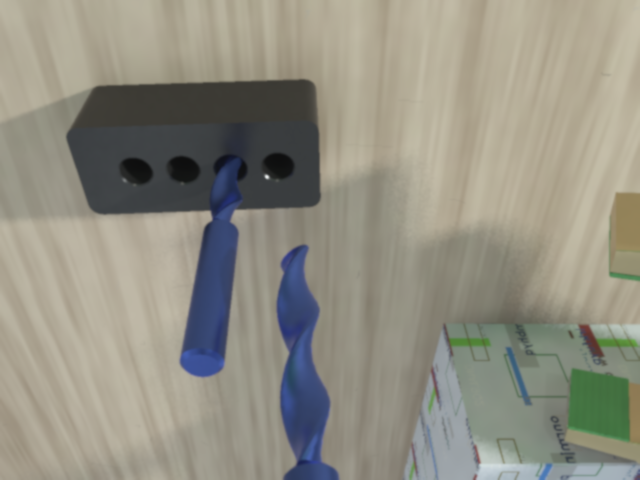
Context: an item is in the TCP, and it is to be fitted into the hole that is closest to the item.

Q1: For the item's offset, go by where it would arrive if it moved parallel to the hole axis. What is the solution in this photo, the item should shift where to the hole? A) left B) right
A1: A
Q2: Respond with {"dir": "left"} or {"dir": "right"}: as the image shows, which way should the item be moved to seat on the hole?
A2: {"dir": "left"}
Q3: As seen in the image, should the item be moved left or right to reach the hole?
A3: Left
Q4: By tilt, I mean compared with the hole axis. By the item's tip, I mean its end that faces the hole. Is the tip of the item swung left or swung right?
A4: It's swung left.
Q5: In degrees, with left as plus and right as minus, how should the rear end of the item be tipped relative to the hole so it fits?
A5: +3°
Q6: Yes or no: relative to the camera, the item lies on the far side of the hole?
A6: No
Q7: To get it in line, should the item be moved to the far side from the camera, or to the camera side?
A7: To the far side from the camera, 5.3 mm.
